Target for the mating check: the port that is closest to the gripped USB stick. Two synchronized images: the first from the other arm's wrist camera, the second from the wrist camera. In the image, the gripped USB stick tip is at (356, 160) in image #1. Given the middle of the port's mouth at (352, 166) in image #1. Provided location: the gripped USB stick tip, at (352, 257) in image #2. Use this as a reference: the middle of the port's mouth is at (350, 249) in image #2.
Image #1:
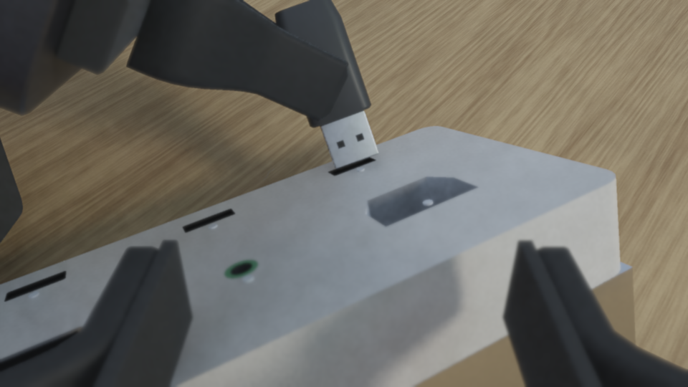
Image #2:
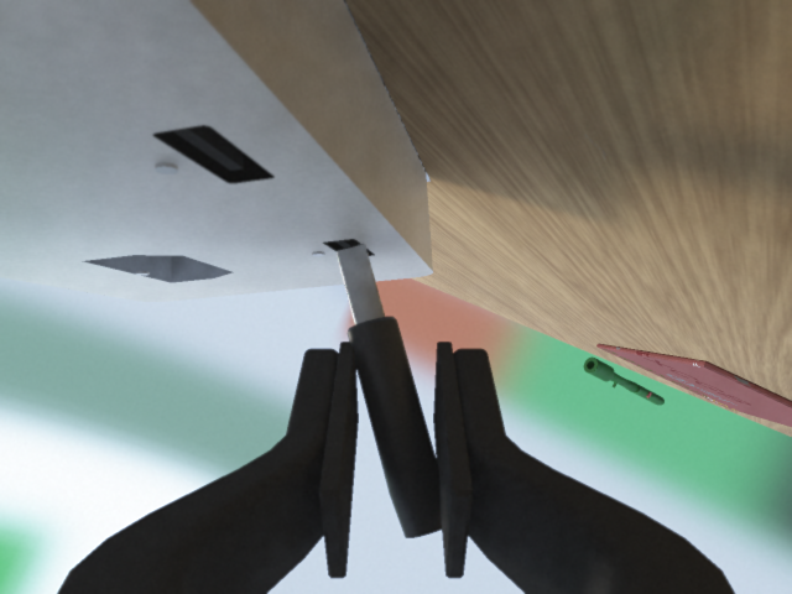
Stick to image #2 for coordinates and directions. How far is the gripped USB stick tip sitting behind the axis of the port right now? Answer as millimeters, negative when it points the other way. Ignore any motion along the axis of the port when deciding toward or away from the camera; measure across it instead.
+1.6
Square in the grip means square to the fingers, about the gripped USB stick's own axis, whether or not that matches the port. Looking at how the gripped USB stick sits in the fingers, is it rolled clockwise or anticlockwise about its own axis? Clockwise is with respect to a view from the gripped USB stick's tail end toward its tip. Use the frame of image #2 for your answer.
Clockwise
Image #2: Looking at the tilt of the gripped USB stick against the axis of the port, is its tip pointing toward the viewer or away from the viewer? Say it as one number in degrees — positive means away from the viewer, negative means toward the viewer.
+5
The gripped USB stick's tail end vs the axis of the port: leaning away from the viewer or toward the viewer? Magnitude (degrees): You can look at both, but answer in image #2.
Toward, 5 degrees
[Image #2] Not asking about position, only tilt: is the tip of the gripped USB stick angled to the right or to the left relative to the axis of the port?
Left
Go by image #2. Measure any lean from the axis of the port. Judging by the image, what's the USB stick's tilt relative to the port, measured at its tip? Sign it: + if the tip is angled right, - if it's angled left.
-12°
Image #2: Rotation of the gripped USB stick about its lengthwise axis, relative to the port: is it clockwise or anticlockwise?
Clockwise
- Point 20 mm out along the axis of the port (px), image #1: (334, 92)
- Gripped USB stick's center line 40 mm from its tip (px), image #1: (304, 12)
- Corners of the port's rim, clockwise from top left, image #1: (327, 171), (368, 156), (377, 160), (334, 176)
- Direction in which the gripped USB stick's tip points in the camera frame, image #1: [0.33, 0.93, 0.18]
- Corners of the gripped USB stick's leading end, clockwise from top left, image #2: (335, 249), (364, 242), (366, 264), (340, 271)
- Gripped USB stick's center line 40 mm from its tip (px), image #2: (421, 512)
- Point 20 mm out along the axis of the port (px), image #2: (356, 377)
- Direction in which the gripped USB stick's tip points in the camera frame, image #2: [-0.27, -0.94, 0.20]
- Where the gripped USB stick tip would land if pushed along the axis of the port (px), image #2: (351, 251)
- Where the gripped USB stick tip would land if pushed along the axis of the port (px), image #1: (357, 164)
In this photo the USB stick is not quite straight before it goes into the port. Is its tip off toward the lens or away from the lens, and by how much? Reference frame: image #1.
Toward the lens, 11°
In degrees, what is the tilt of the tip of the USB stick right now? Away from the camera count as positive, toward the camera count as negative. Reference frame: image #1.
-11°
